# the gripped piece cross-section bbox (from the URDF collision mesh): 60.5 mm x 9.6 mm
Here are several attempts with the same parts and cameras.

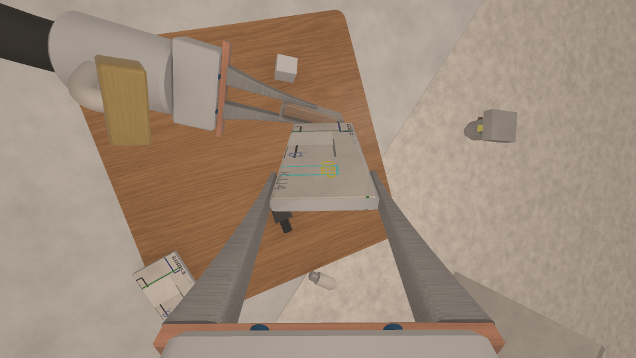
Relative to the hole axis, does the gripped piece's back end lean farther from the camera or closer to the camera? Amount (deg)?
1 deg closer

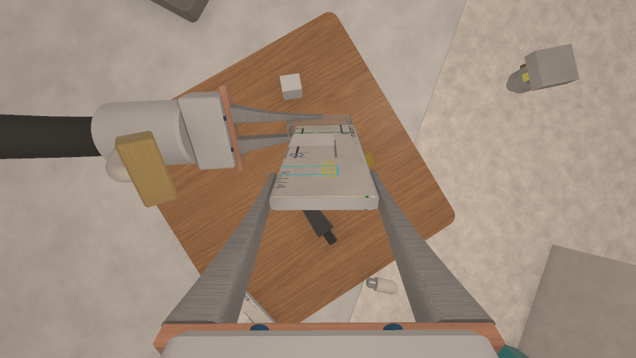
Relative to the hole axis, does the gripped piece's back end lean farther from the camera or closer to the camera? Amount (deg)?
1 deg closer

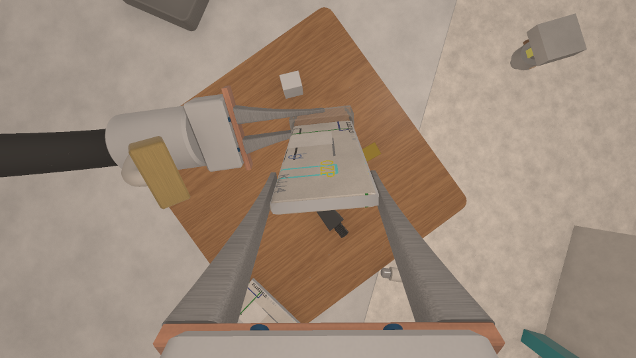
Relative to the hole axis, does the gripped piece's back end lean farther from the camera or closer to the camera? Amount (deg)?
0 deg

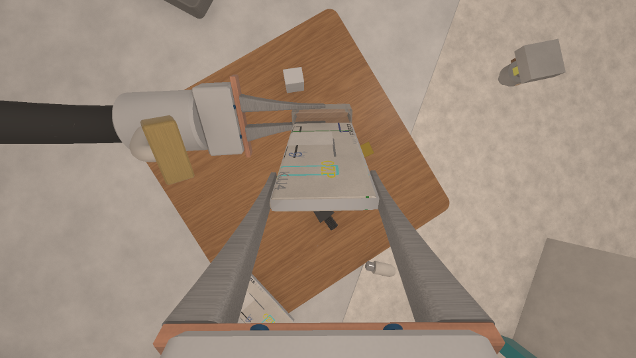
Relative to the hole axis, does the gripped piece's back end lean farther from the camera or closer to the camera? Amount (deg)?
0 deg

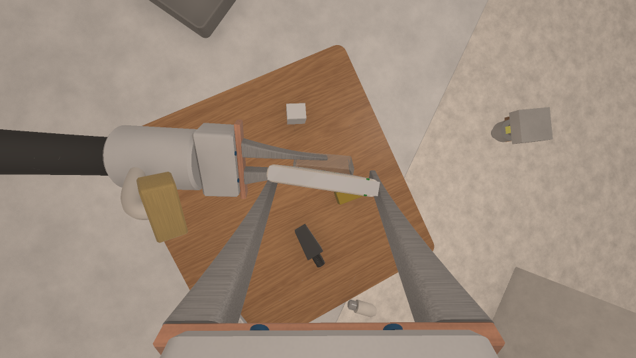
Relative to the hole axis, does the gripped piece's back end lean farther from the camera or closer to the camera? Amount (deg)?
29 deg closer

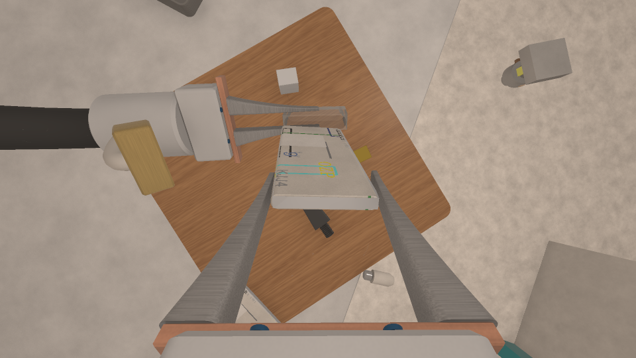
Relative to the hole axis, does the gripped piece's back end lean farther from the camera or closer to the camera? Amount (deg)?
3 deg closer
